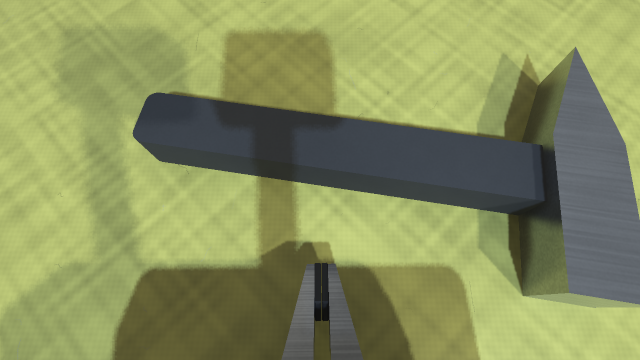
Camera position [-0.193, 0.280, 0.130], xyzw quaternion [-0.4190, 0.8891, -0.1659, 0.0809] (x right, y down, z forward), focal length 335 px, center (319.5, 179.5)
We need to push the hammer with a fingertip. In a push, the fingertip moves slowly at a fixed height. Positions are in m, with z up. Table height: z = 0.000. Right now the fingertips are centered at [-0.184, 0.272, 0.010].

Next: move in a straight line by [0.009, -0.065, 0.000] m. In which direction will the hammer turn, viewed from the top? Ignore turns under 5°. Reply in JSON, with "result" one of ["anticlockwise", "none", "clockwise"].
{"result": "clockwise"}

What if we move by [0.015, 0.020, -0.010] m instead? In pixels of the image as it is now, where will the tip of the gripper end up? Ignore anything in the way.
[254, 277]

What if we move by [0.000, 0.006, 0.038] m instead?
[301, 271]
